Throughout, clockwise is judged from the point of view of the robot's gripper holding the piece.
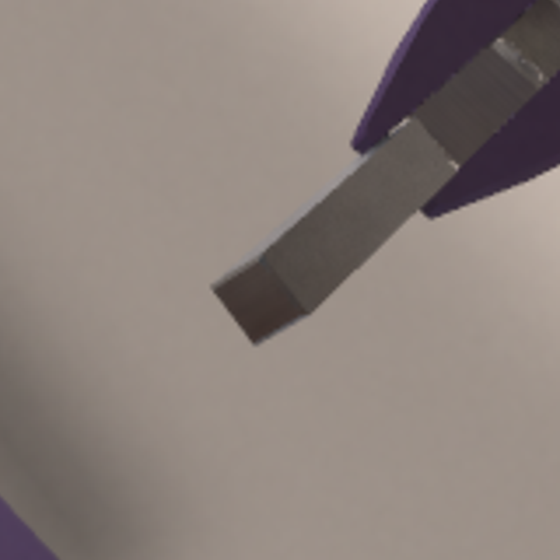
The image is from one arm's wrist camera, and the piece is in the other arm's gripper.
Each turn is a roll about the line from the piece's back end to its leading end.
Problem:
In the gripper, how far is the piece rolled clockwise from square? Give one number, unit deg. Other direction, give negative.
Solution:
-11
